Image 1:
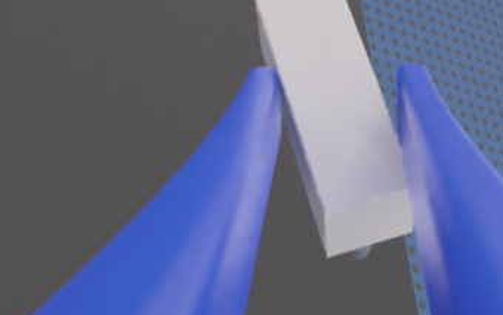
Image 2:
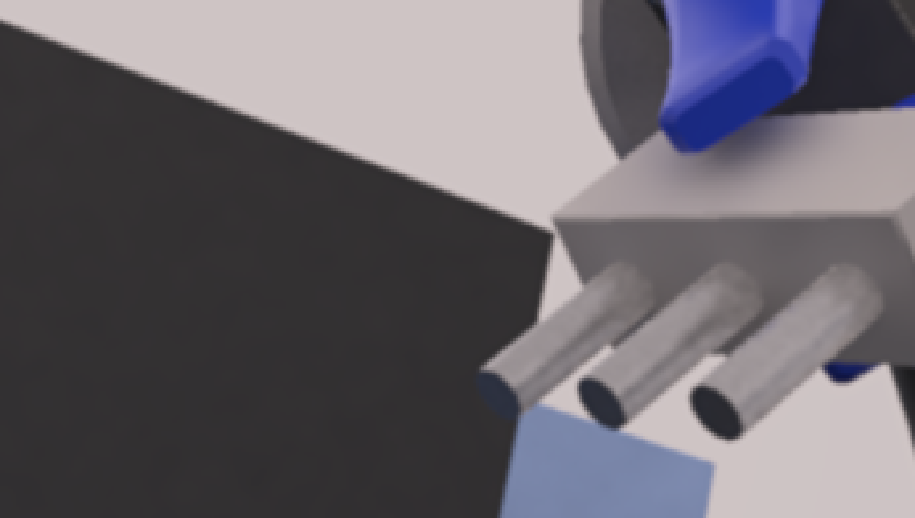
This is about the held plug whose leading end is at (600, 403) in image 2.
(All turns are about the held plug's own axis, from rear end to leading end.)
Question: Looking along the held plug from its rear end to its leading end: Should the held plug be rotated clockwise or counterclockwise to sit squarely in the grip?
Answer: clockwise
